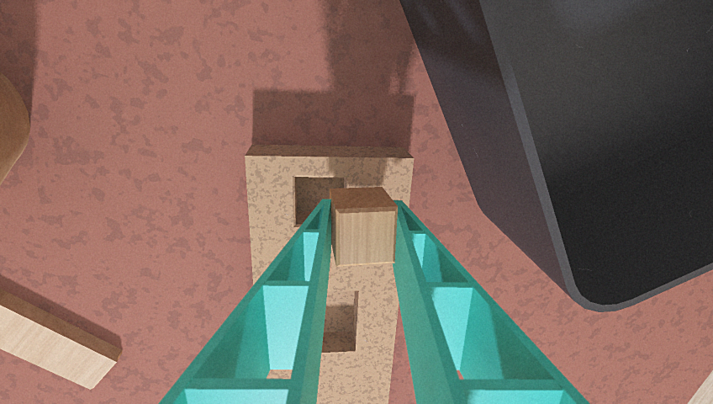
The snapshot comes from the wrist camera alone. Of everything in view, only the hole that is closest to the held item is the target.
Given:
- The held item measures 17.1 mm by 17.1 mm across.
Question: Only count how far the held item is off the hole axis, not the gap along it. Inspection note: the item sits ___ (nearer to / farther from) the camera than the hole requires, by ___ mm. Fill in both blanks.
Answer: Farther from, 1.5 mm

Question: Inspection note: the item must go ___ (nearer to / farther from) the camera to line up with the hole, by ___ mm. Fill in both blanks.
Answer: Nearer to, 1.5 mm

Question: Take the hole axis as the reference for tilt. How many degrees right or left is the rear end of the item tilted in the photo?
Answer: 3° right.

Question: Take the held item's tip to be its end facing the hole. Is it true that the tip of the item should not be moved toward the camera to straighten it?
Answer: No

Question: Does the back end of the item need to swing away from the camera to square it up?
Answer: Yes

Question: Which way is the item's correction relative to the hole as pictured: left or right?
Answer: Left

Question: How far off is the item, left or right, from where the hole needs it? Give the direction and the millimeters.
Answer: 11.0 mm right

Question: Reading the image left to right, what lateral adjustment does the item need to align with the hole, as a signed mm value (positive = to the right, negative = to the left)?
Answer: -11.0 mm
